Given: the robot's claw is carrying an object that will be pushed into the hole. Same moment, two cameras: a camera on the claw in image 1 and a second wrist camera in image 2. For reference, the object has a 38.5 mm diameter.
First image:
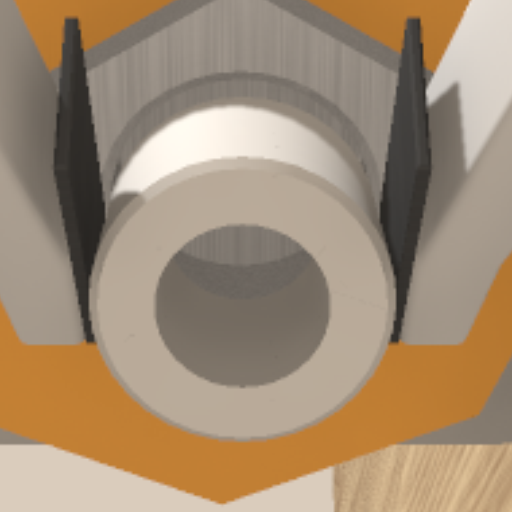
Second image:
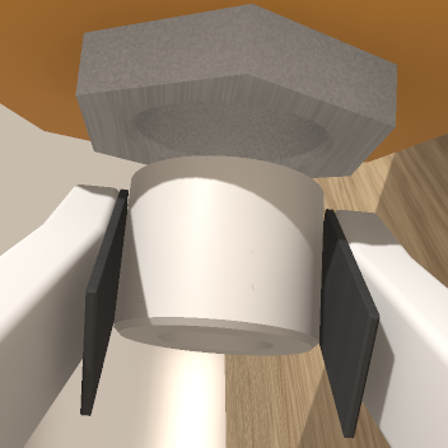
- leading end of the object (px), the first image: (242, 228)
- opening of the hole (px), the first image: (240, 207)
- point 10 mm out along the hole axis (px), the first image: (240, 235)
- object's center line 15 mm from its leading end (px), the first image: (242, 265)
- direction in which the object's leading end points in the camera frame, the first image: [0.00, -0.34, 0.94]
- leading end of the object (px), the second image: (226, 192)
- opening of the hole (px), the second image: (229, 140)
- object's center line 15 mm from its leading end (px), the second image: (221, 265)
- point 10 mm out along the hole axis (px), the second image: (225, 187)
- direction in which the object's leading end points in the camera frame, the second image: [0.08, -0.95, 0.30]
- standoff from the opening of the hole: 11.5 mm
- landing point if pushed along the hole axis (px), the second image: (231, 137)
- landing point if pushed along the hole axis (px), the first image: (242, 196)
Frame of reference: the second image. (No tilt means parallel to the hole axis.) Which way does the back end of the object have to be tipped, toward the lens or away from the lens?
Away from the lens
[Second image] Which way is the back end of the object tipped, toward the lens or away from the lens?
Toward the lens
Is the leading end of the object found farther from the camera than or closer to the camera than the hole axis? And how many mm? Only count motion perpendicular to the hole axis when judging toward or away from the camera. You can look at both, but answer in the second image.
1.8 mm closer
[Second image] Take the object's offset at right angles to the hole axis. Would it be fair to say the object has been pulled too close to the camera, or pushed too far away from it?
pulled
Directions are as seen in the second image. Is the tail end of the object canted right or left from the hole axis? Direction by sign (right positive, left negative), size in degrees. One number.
0
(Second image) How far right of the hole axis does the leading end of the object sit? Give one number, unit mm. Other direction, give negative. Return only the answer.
0.4
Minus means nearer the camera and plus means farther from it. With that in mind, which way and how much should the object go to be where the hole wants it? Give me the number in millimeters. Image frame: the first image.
+1.8 mm
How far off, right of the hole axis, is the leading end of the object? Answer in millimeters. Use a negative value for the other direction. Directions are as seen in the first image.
0.3
